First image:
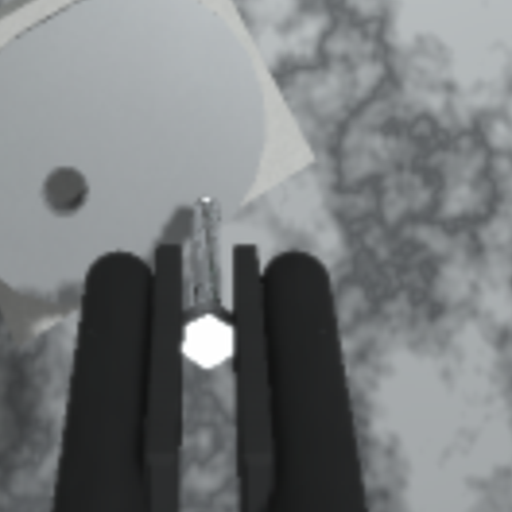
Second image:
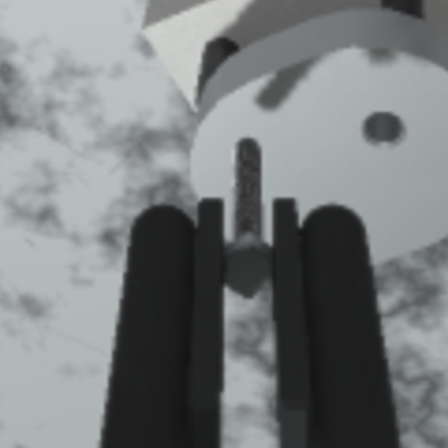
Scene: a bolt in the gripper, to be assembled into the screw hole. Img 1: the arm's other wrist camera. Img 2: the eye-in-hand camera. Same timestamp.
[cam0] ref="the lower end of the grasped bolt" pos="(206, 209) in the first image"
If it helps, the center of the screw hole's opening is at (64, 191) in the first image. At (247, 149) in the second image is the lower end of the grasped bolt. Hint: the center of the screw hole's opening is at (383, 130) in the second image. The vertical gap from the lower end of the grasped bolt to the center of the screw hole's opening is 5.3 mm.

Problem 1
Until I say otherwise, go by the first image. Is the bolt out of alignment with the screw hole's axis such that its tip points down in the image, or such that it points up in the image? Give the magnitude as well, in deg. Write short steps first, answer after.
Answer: Tip at (206, 209)
20 mm back along its center line: (207, 318)
If it were straight, that would be at (225, 252)
The difference has a component of 68.1 px down in the image
At about 12.04 px/mm, that's 68.1 / 12.04 = 5.7 mm
Its rear end leans asin(5.7 / 20) = 17° that way, so its tip points up in the image
=> up, 17 degrees
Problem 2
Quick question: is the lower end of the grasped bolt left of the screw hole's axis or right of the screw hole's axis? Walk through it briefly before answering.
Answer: Tip at (206, 209), screw hole at (64, 191)
Gap along the axis ≈ 5.3 mm
Pushed straight in, it lands at (202, 199)
Its miss has a component of 137.7 px right
Scale that way ≈ 9.13 px/mm
Offset = 137.7 / 9.13 = 15.1 mm
=> right
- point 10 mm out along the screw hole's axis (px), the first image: (64, 210)
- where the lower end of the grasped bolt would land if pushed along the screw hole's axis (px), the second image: (251, 114)
